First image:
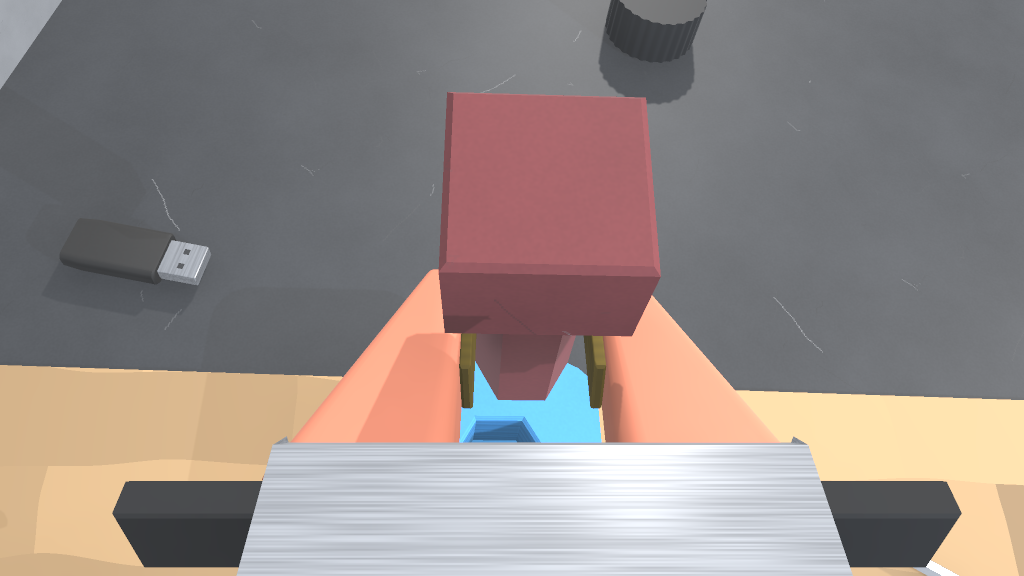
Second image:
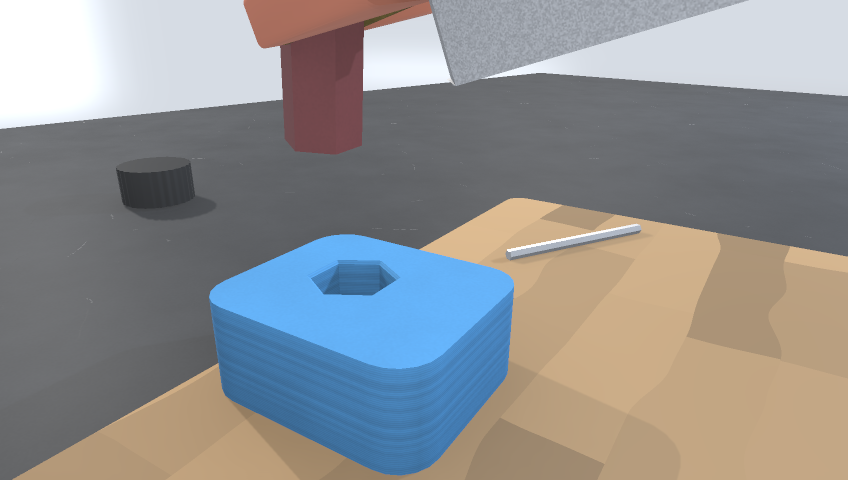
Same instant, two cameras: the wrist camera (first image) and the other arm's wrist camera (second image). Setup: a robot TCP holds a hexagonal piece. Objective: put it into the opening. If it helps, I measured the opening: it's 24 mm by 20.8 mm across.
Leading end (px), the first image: [521, 361]
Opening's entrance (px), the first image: [500, 457]
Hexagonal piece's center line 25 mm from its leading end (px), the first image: [527, 318]
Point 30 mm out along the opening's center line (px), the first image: [511, 413]
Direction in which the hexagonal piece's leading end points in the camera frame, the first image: [-0.04, 0.42, 0.91]
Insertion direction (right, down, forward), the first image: [-0.10, 0.51, 0.85]
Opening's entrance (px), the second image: [353, 276]
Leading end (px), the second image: [323, 142]
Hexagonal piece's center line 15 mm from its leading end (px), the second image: [322, 85]
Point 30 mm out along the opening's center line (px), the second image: [349, 170]
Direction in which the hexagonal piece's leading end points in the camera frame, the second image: [-0.07, 0.89, 0.46]
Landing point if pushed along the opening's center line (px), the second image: [330, 266]
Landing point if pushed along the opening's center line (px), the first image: [506, 420]

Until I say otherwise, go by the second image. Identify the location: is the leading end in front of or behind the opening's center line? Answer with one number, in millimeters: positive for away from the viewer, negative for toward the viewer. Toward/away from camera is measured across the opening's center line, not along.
8

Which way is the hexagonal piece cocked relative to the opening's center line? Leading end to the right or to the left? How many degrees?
Left, 2.2°

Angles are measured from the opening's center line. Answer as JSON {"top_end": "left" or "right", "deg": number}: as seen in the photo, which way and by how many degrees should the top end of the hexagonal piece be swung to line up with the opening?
{"top_end": "left", "deg": 2.2}

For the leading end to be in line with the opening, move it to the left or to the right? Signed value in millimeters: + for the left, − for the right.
-6

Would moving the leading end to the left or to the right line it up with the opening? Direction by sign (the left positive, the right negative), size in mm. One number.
-6

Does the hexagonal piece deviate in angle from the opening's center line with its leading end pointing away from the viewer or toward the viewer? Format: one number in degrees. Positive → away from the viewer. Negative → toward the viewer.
6.6

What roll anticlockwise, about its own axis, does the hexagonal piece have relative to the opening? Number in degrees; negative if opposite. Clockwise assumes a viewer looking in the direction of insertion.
-1.4
